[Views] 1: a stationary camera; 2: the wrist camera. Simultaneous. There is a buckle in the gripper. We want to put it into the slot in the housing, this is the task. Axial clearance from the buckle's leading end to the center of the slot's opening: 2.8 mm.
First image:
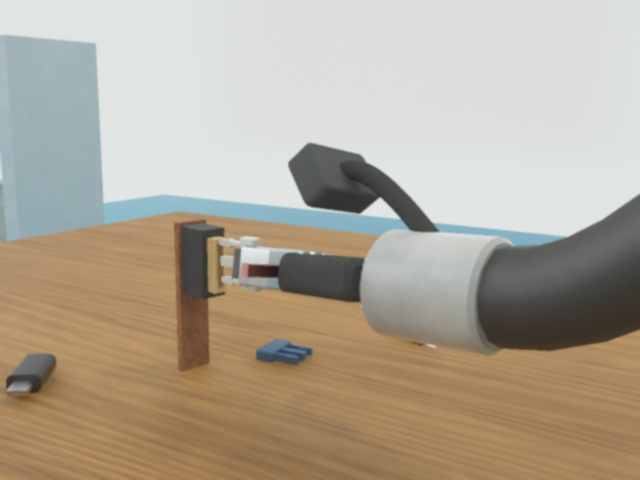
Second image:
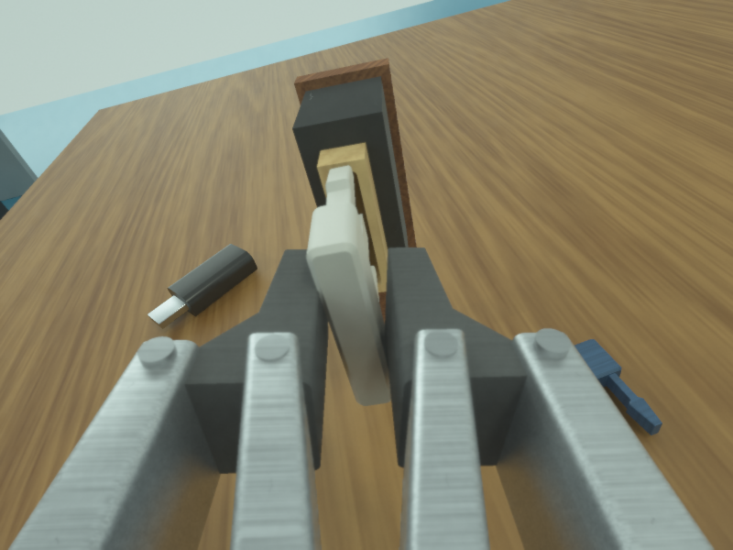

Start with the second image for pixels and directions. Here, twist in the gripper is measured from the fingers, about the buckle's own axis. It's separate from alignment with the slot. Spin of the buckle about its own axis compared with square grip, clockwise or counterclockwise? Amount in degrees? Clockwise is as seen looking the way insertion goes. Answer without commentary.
11° counterclockwise
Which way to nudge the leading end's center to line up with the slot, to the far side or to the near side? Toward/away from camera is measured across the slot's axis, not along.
Far side
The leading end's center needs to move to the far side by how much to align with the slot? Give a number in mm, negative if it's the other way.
4.6
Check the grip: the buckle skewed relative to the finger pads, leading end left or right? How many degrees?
0°
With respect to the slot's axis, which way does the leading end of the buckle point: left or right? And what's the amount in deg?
2° left
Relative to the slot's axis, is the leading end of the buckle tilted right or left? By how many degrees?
2° left
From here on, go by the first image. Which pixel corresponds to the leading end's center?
(222, 260)
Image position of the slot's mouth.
(220, 265)
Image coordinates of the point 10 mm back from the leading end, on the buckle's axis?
(231, 261)
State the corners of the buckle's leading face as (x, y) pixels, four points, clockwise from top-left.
(218, 240), (224, 239), (226, 280), (221, 281)
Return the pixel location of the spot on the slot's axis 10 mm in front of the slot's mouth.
(228, 268)
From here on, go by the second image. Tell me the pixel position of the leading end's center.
(354, 227)
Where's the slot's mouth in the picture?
(359, 235)
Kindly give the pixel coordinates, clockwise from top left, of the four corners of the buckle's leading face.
(328, 169), (350, 164), (376, 275), (358, 279)
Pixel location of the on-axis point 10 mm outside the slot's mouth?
(358, 259)
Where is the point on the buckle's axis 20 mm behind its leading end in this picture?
(355, 274)
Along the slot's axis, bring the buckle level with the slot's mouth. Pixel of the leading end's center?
(355, 221)
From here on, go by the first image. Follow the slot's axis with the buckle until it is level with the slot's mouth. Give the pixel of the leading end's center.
(220, 260)
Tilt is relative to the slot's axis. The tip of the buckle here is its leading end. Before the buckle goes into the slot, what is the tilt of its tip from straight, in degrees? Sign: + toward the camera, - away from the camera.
+2°
